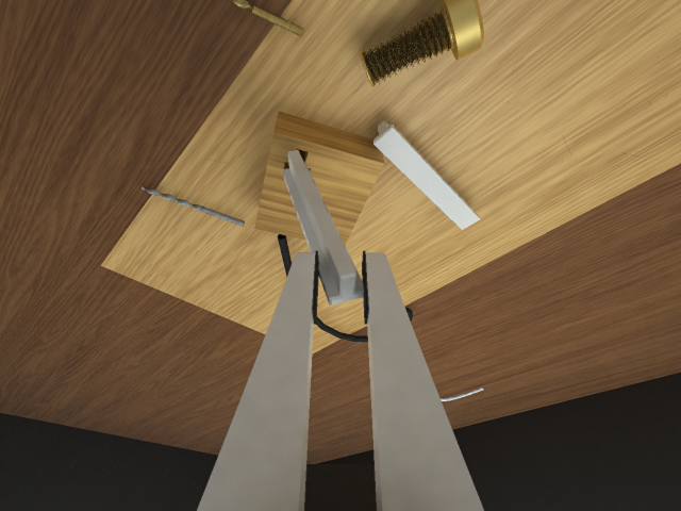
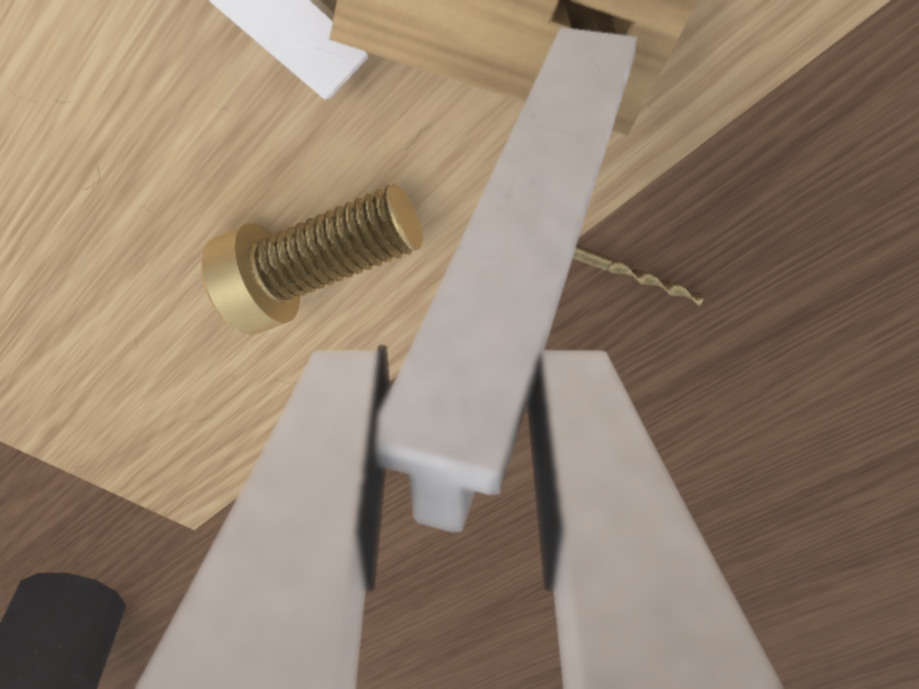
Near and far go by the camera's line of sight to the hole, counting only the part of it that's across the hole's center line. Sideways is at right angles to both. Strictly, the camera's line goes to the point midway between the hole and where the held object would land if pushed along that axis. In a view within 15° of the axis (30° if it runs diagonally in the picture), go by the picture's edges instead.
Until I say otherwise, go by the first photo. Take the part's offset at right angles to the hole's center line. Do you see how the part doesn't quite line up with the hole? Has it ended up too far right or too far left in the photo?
It's ended up too far left.
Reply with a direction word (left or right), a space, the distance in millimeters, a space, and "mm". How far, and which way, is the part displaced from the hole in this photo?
left 2.6 mm
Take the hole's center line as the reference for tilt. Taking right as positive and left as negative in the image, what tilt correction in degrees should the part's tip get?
15°
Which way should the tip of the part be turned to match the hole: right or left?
Right
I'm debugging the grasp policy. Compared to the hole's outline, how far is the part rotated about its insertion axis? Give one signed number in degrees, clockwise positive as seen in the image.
-18°
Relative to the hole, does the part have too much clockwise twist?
No.
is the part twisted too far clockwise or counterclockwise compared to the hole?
counterclockwise
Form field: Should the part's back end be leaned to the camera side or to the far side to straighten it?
The back end should be leaned 8° to the far side.
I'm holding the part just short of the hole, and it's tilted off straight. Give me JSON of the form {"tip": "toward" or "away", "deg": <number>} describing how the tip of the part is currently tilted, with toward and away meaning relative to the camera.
{"tip": "away", "deg": 8}
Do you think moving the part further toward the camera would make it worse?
Yes
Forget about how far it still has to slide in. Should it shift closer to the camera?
No
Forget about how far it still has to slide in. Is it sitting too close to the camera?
Yes
